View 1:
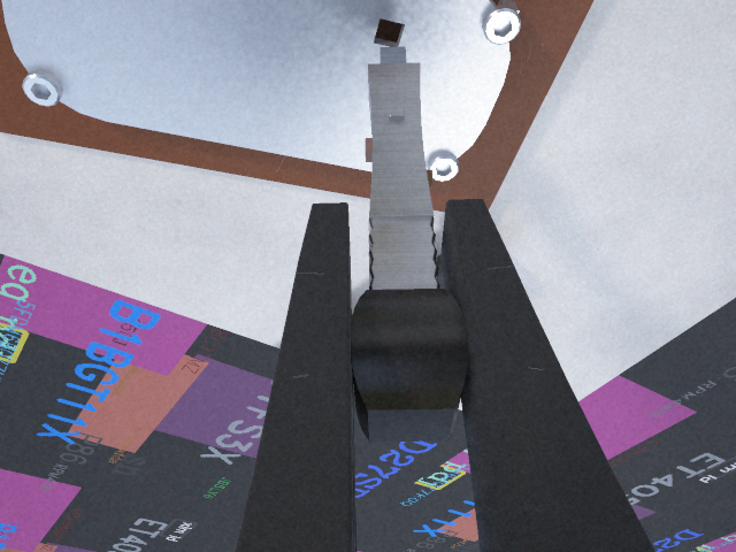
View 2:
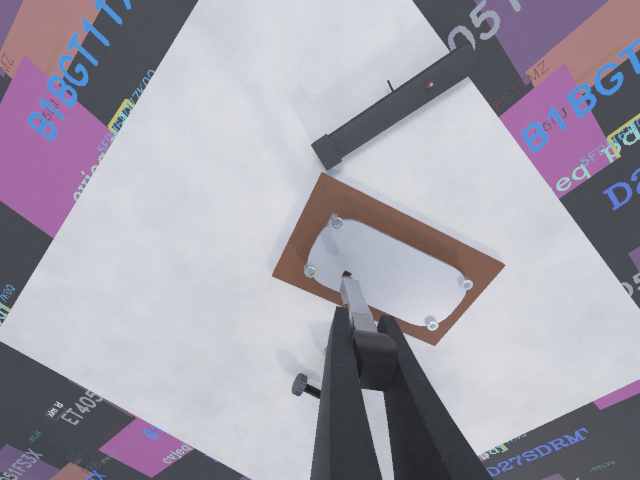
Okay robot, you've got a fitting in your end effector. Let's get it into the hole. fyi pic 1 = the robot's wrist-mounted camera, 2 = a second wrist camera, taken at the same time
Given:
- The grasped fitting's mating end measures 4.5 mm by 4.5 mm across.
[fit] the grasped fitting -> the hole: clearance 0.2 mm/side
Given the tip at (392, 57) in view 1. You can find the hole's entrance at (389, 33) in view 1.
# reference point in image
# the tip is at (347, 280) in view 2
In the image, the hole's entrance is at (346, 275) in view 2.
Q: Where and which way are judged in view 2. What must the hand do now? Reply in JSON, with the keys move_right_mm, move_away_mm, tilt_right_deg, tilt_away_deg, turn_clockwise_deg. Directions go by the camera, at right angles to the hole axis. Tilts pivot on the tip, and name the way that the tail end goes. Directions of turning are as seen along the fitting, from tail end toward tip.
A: {"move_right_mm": -0.1, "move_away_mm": 1.1, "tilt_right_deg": -4, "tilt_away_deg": 8, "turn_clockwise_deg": 16}
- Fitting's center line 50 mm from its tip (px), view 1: (403, 283)
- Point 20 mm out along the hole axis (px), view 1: (395, 87)
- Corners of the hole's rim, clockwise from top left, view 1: (380, 18), (405, 24), (397, 48), (373, 43)
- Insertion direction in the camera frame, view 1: [-0.03, -0.72, 0.70]
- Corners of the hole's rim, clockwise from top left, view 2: (344, 270), (352, 273), (348, 279), (340, 276)
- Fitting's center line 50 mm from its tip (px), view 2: (363, 335)
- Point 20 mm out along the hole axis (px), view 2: (348, 295)
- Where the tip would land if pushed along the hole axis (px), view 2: (346, 273)
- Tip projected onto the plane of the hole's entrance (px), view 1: (390, 39)
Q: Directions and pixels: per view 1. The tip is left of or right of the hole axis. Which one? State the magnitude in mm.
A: 0 mm
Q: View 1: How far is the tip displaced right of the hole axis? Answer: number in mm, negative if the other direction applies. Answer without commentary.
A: 0
